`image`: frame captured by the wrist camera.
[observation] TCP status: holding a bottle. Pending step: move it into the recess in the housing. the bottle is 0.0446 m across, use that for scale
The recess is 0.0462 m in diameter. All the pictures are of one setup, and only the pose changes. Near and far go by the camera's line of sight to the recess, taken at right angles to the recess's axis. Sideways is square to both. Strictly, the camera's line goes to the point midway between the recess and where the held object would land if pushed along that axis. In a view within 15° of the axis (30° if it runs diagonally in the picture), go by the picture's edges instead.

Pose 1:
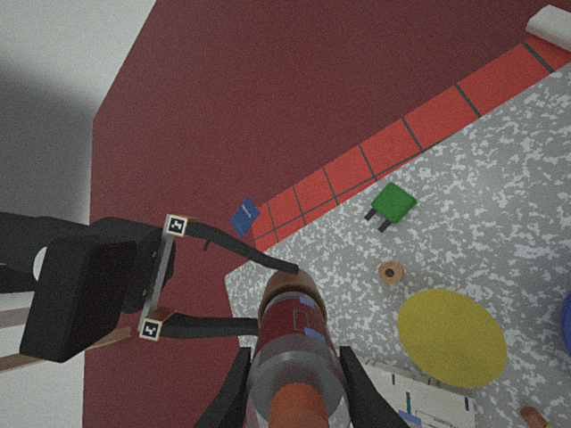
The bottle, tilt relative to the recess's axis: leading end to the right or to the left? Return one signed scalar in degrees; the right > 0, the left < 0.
0
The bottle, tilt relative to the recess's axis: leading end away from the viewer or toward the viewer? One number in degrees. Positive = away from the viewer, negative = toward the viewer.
-1

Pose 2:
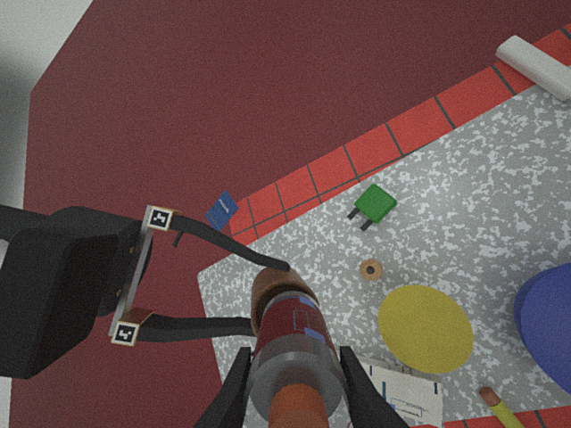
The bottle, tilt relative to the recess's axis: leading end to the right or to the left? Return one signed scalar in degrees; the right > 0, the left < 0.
8

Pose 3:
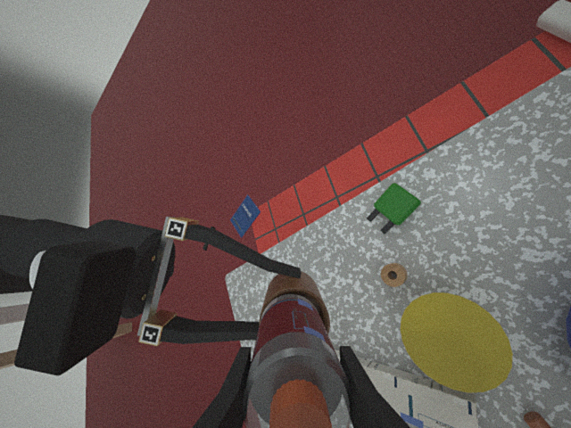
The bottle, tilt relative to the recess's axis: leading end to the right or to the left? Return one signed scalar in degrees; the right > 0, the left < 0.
-1
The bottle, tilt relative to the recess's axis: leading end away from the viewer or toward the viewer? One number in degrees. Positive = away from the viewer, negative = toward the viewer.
3

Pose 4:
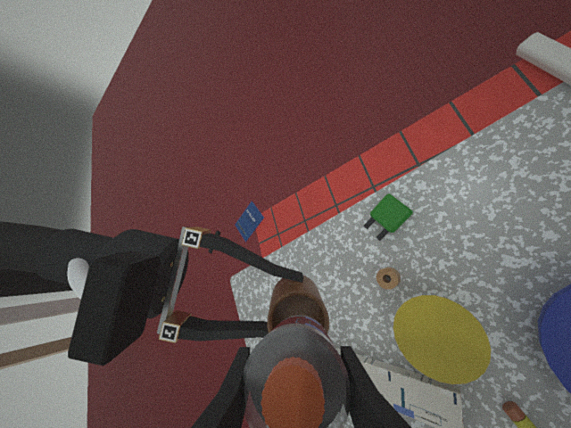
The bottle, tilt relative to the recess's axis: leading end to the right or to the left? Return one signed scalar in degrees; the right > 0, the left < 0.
3
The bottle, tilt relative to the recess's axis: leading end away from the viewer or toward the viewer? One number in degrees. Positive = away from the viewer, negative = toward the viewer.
20

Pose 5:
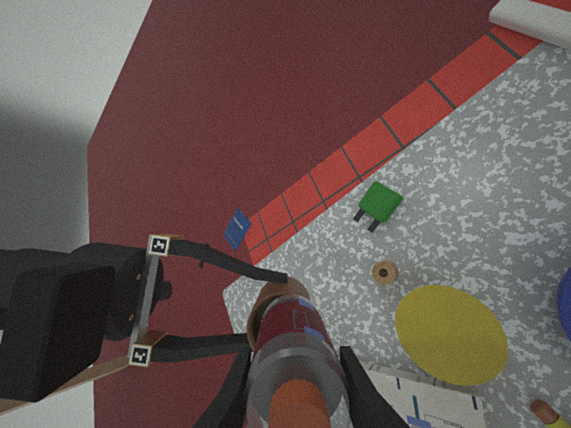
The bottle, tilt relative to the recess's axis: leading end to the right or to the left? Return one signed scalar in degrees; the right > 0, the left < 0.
-1
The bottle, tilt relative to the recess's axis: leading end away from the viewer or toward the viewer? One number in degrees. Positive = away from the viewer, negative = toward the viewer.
0

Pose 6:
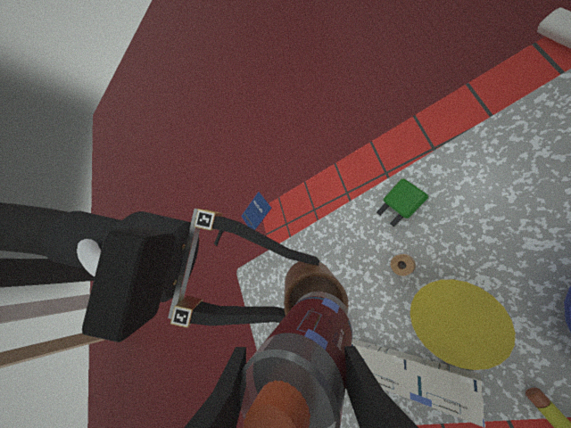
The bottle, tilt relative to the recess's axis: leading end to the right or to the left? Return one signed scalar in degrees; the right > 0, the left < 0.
19

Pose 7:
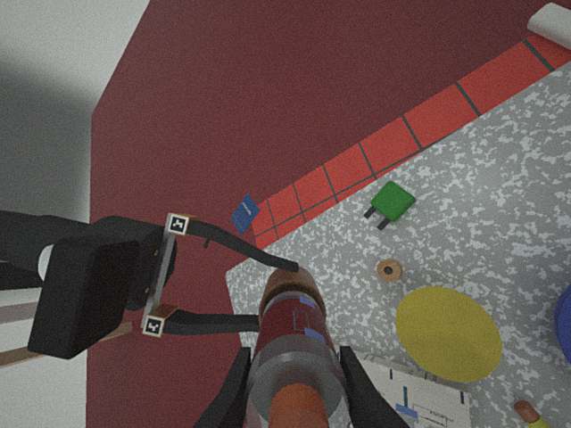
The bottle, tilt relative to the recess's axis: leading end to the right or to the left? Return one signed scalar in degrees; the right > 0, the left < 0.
0
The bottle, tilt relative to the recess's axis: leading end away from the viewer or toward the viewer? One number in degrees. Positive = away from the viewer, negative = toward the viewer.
0

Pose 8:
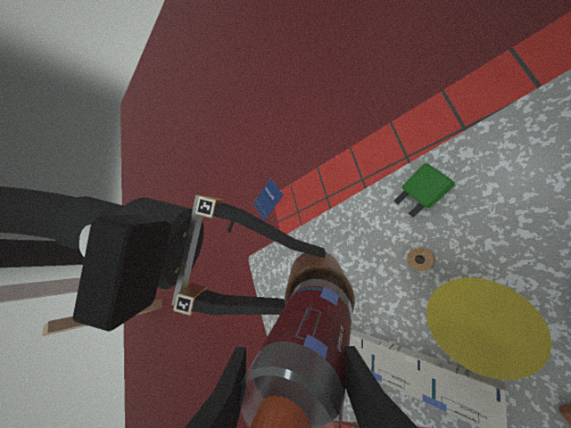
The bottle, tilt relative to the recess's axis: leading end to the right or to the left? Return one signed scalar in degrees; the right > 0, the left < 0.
15
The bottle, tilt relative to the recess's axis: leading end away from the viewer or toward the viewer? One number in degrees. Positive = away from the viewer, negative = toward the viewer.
-7
